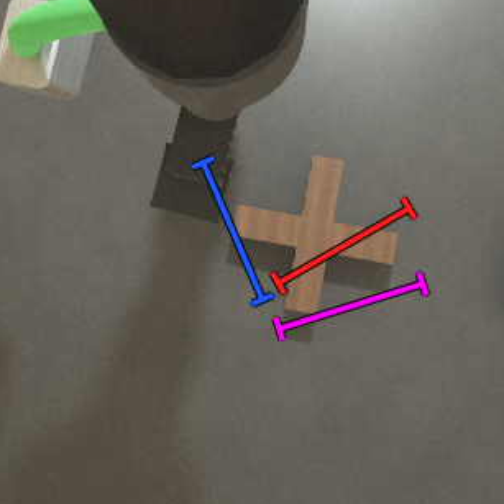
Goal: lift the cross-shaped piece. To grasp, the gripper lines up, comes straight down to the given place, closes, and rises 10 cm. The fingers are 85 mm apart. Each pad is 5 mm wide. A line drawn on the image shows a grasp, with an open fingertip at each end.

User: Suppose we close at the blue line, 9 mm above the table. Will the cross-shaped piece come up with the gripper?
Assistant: No.
